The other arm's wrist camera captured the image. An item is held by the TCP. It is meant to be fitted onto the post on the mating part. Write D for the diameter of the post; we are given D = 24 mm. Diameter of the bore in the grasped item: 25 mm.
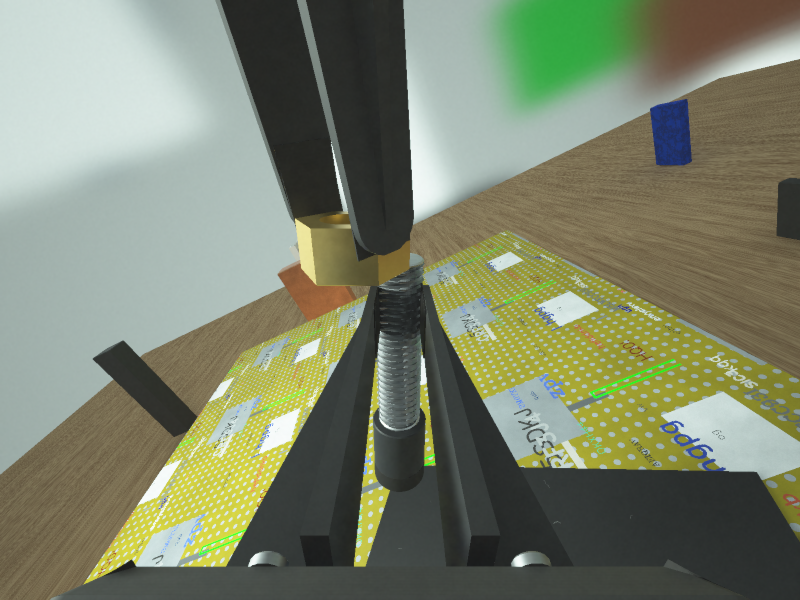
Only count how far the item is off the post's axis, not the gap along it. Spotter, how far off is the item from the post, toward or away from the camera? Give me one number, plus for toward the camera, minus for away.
+17.8 mm
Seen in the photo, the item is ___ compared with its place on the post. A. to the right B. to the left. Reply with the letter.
B
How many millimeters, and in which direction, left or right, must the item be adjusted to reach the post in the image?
19.2 mm, right
